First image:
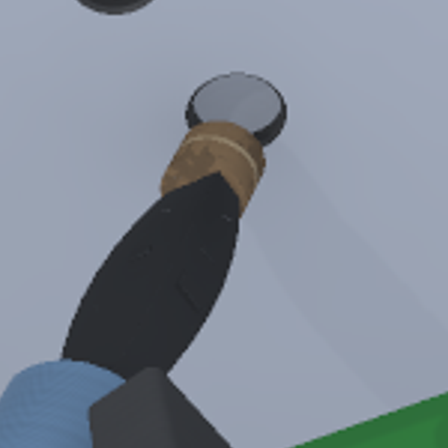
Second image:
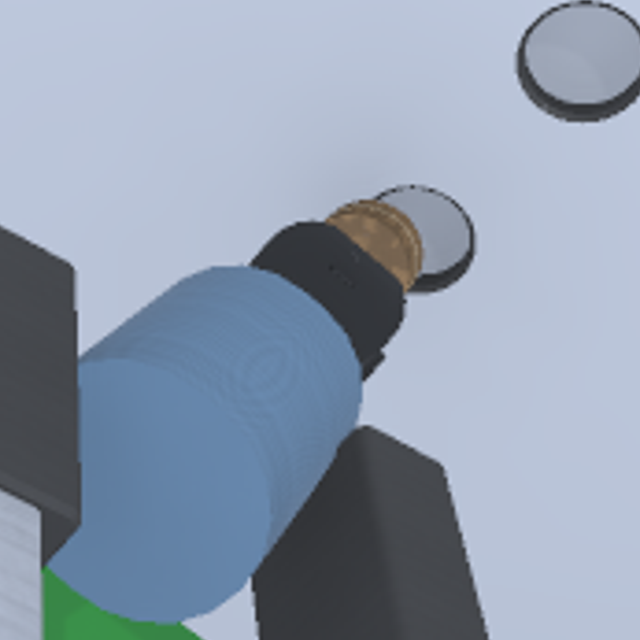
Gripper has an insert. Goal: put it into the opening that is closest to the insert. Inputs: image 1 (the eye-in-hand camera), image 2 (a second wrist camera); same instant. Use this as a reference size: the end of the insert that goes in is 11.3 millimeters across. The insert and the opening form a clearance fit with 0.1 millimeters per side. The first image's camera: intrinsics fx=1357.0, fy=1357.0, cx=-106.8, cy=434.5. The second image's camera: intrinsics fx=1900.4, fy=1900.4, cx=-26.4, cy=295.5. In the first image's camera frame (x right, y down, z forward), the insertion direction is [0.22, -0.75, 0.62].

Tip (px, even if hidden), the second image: (370, 251)
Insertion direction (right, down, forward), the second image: [0.33, -0.45, 0.83]
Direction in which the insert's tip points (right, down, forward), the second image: [0.39, -0.23, 0.89]
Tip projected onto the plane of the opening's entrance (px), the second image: (374, 238)
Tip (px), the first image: (223, 155)
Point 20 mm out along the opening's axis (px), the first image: (225, 215)
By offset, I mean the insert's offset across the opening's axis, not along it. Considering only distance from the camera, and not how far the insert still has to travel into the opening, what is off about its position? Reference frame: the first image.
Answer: It is too far from the camera
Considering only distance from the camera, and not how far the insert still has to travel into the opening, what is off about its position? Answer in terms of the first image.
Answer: It is too far from the camera
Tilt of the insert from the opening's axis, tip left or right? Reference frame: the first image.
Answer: Right
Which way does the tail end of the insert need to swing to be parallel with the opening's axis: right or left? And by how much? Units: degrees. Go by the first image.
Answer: Right, 14 degrees
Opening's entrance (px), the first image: (235, 115)
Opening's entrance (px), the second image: (414, 240)
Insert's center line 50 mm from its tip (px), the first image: (83, 422)
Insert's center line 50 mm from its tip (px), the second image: (245, 378)
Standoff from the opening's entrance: 3.2 mm
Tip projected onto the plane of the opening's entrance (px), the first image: (225, 140)
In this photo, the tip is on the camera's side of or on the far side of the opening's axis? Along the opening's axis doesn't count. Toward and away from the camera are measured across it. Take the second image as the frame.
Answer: Far side
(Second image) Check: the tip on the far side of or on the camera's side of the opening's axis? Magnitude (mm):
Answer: Far side, 1.1 mm
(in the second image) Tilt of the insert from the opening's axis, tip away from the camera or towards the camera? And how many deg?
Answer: Away, 12 degrees
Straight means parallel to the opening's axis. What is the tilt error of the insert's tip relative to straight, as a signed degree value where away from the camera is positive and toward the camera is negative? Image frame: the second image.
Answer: +12°
